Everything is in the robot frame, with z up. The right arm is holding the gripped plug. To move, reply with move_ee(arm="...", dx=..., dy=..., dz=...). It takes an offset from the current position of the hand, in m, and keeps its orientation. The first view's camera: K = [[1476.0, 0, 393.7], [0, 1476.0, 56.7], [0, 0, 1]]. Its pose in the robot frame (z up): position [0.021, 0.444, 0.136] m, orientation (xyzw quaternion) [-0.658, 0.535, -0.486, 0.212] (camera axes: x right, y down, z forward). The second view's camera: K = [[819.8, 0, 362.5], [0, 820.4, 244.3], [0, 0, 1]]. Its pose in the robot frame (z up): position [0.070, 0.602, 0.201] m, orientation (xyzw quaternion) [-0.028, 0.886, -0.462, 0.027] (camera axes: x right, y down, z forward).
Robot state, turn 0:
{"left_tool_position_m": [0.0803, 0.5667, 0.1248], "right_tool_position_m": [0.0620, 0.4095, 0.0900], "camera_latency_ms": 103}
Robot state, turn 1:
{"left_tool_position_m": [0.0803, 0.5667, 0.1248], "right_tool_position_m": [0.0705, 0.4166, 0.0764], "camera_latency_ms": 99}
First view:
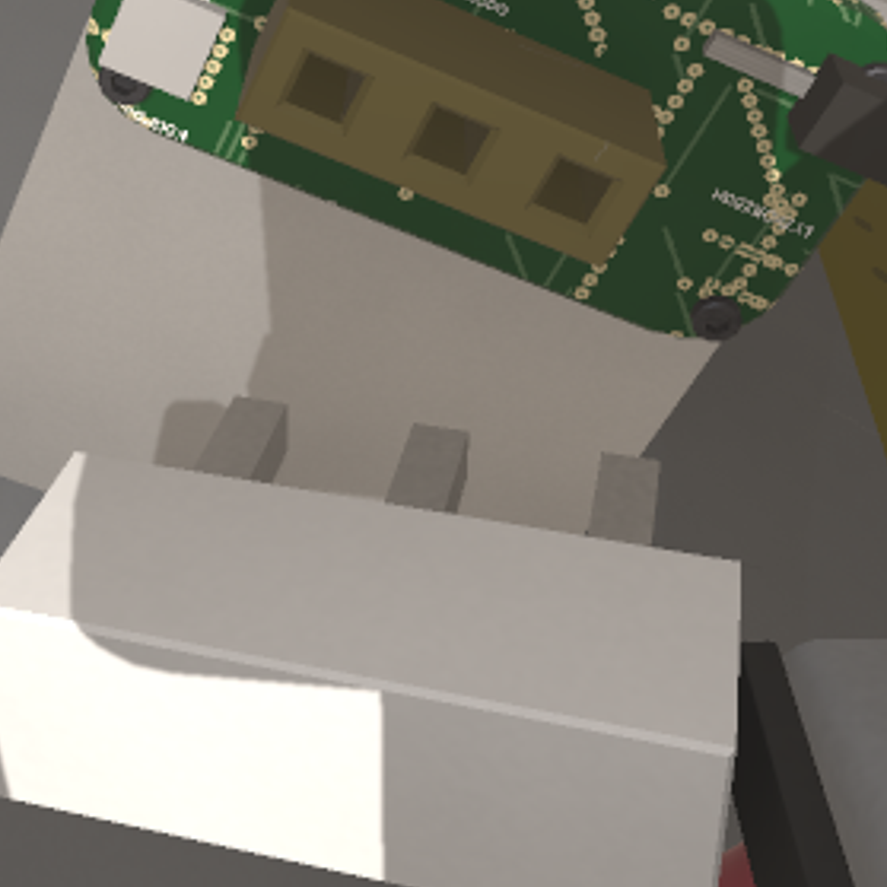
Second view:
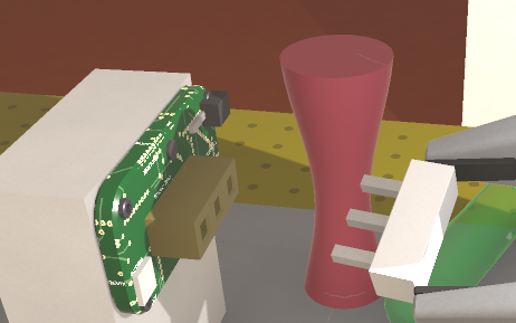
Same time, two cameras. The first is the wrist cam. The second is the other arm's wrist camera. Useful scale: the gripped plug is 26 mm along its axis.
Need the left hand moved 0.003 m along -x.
move_ee(arm="left", dx=-0.0030, dy=0.0000, dz=0.0000)

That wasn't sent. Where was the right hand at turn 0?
[0.0620, 0.4095, 0.0900]

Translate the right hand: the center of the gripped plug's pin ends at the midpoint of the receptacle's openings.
move_ee(arm="right", dx=0.0379, dy=-0.0040, dz=0.0000)
